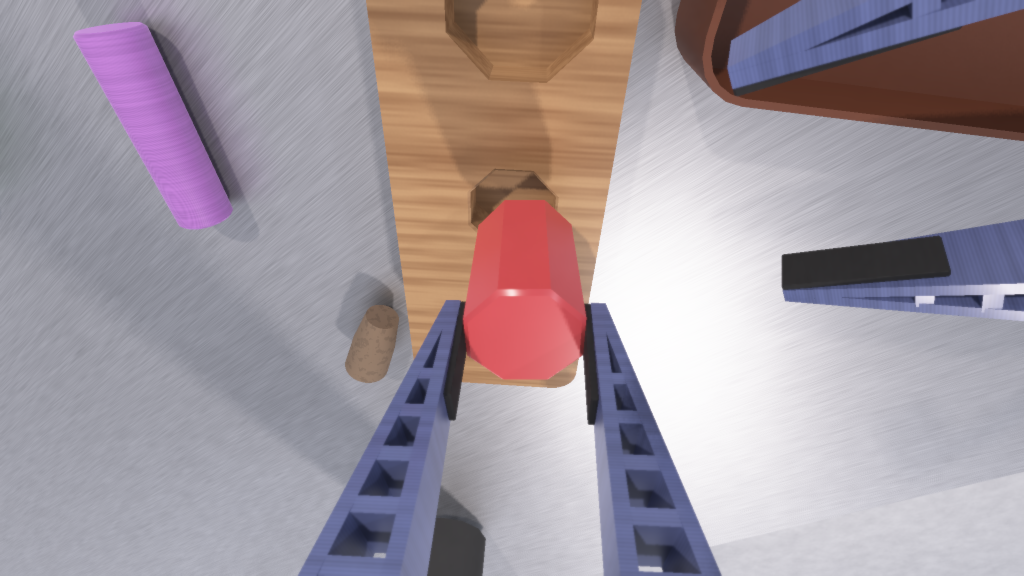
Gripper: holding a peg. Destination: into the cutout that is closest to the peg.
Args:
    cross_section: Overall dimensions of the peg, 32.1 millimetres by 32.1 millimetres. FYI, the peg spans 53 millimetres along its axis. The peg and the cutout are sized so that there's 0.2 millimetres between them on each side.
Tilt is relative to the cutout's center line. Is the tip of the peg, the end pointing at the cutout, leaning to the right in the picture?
No

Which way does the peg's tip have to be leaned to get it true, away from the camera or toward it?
Toward

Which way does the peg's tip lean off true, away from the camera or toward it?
Away

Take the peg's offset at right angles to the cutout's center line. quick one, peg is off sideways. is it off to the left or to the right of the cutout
to the right

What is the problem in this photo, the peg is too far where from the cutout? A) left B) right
B

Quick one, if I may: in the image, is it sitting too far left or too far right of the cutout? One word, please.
right
